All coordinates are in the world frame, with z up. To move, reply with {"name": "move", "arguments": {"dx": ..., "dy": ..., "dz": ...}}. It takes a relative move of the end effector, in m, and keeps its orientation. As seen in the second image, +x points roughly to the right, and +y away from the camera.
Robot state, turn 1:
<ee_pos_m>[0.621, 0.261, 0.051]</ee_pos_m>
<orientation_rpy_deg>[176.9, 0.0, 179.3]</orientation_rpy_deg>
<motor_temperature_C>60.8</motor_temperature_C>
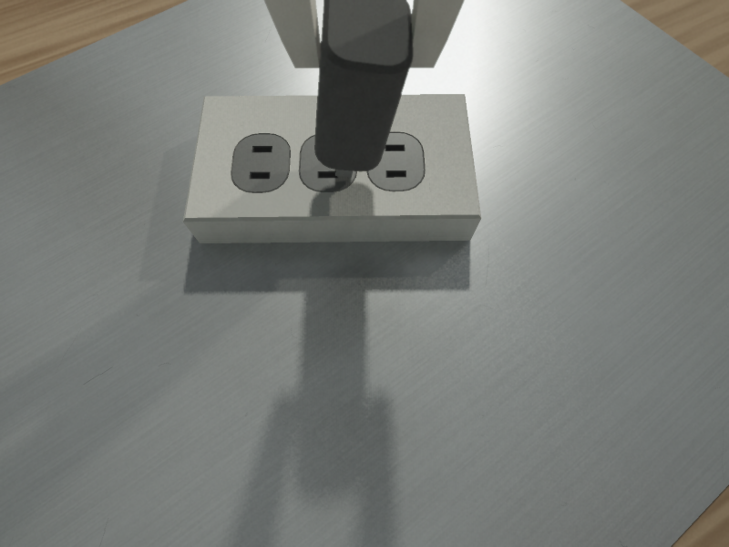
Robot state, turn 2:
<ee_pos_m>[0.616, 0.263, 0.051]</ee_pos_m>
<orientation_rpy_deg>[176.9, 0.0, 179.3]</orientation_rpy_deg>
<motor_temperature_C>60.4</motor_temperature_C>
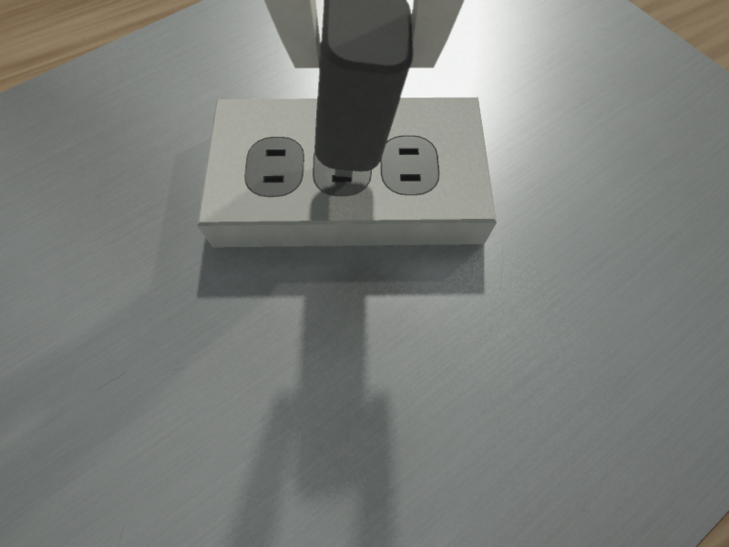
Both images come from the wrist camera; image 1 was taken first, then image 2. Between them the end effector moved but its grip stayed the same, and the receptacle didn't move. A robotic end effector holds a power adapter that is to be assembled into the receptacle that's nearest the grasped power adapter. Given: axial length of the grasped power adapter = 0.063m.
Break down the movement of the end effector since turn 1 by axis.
[-0.005, 0.002, 0.000]
